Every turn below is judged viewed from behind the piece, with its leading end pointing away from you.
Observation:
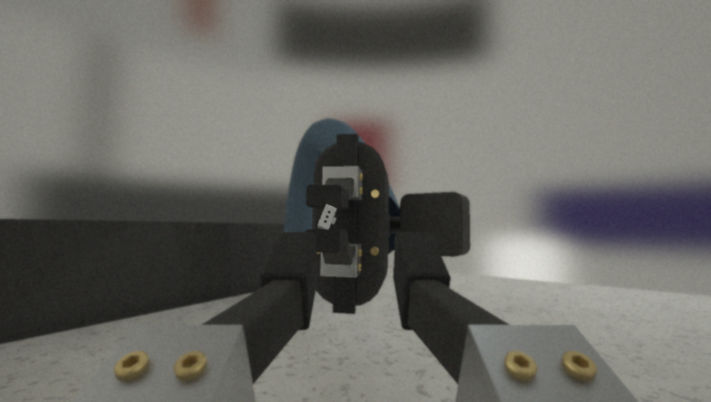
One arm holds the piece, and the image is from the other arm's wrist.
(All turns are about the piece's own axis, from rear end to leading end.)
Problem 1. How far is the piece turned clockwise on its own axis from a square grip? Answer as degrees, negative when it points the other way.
-21
